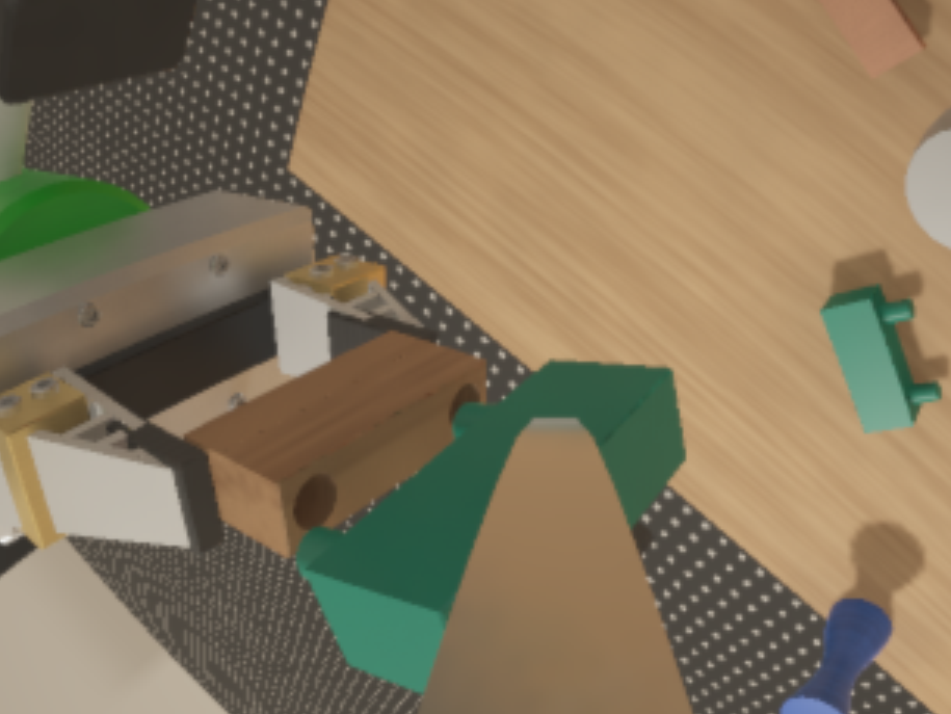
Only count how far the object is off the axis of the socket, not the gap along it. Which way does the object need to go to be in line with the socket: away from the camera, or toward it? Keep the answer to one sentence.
It needs to go away from the camera.
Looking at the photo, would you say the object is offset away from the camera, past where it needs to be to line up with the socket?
No
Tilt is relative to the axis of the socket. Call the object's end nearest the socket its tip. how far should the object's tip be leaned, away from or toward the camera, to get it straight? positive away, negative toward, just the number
-8°
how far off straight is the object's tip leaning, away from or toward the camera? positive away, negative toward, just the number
+8°
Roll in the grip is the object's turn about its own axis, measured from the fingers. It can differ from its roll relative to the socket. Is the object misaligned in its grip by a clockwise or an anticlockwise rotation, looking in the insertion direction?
Anticlockwise
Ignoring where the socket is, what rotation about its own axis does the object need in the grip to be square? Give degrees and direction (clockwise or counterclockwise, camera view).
6° clockwise
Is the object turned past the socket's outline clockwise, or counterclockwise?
counterclockwise
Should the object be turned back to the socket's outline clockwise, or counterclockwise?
clockwise
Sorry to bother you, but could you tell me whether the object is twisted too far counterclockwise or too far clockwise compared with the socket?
Counterclockwise
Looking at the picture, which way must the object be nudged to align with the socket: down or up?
Up
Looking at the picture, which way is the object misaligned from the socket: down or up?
Down
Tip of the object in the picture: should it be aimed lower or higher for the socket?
higher
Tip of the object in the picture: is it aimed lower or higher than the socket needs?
lower
